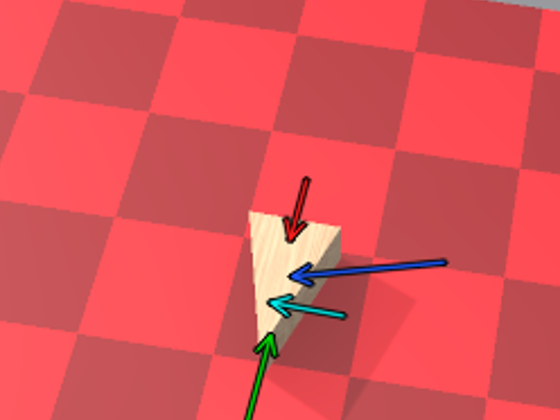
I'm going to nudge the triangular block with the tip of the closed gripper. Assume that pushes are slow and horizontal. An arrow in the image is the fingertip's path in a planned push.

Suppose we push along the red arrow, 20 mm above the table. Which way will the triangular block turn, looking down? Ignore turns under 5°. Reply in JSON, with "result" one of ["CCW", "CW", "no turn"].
{"result": "no turn"}
